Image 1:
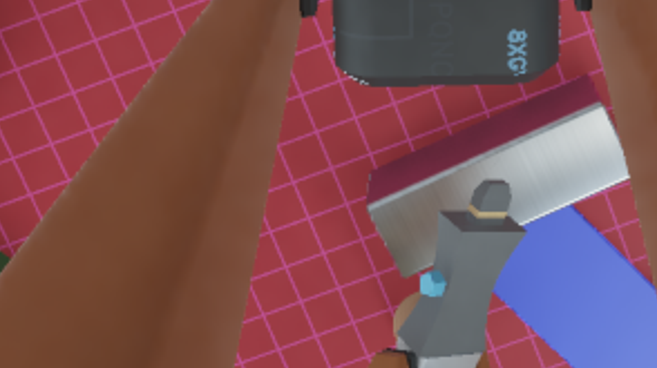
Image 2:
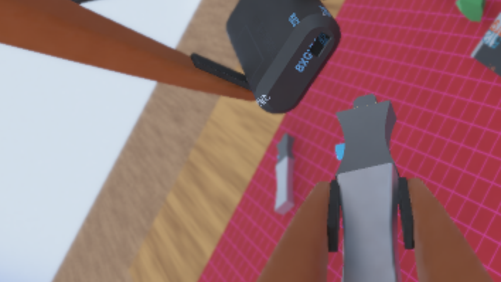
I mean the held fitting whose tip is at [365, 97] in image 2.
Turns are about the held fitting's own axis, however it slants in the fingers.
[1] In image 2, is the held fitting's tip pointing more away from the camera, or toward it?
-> Away
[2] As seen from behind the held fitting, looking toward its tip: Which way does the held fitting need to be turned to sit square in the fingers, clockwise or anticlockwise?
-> Clockwise
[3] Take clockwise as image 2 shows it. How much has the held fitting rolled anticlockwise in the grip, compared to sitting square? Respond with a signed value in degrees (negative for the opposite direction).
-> +14.5
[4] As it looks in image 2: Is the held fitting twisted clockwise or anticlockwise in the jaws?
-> Anticlockwise
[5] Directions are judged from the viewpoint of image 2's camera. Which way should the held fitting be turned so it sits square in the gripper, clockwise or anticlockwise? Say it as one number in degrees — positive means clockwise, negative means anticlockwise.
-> +14.5
